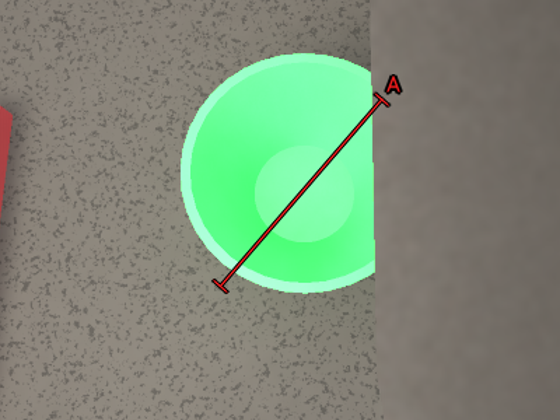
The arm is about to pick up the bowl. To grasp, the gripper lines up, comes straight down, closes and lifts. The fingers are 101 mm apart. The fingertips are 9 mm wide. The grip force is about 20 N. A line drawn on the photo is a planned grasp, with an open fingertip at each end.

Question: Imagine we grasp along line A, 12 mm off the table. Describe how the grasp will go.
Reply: It's held firmly, and lifts cleanly.
